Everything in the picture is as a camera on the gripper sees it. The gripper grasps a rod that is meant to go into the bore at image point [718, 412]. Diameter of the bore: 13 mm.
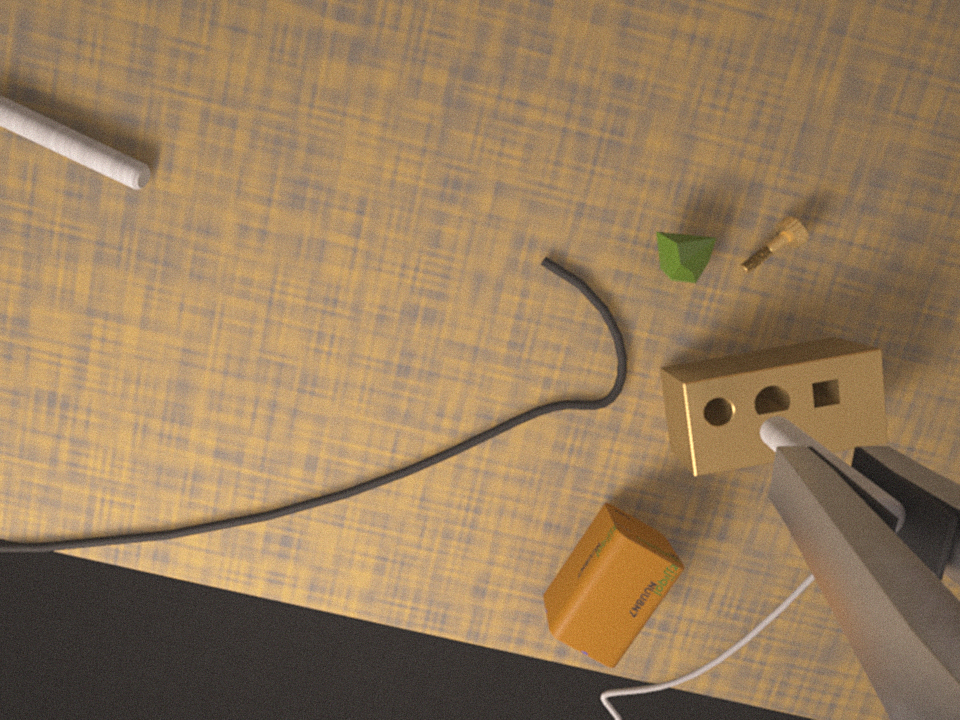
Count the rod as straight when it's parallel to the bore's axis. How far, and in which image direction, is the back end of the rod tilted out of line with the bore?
3.7° to the left
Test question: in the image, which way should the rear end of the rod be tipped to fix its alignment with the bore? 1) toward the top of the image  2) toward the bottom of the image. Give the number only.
1
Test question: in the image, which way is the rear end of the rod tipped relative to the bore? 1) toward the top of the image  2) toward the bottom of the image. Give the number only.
2
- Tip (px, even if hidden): [774, 429]
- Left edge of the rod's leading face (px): [762, 429]
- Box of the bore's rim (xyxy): [703, 397, 733, 426]
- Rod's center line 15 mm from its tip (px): [791, 443]
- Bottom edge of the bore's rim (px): [717, 426]
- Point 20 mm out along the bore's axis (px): [737, 425]
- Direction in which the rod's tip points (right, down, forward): [0.06, -0.22, 0.97]
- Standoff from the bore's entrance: 28.2 mm
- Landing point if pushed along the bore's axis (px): [744, 411]
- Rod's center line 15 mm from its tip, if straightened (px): [794, 441]
